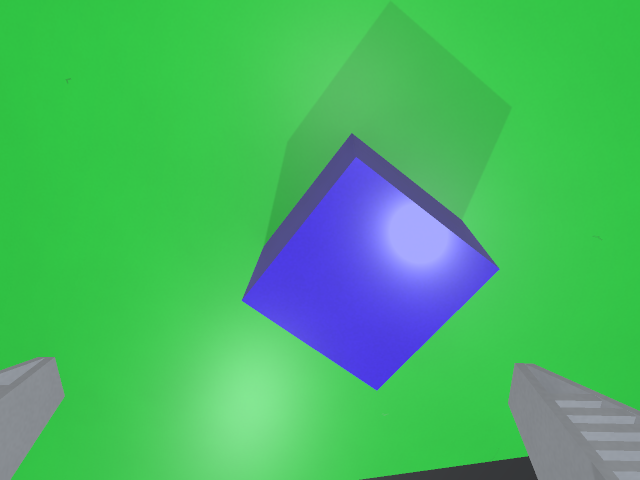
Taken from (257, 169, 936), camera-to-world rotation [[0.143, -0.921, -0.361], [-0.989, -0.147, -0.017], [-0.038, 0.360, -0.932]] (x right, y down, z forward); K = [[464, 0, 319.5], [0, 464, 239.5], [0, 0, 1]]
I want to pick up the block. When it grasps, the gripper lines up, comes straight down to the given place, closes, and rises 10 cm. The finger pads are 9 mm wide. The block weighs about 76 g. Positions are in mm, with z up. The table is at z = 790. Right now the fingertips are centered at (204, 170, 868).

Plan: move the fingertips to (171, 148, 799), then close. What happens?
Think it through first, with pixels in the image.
Open fingertips: (243, 335) and (477, 337)
Their height above the table: 9 mm
Way in: clear.
The fingers overlap it by 30 mm from their tips.
They meet a corner or a slope.
That's too steep for friction to hold.
Answer: It slips out as the fingers close.

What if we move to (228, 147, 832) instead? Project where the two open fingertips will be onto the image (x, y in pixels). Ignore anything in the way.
(238, 208) and (584, 208)

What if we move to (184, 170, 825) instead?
(150, 335) and (435, 338)

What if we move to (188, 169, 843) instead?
(125, 365) and (458, 370)

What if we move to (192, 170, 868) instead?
(63, 428) and (492, 436)

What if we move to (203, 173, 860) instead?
(70, 354) and (482, 359)

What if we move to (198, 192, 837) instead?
(44, 304) and (369, 307)
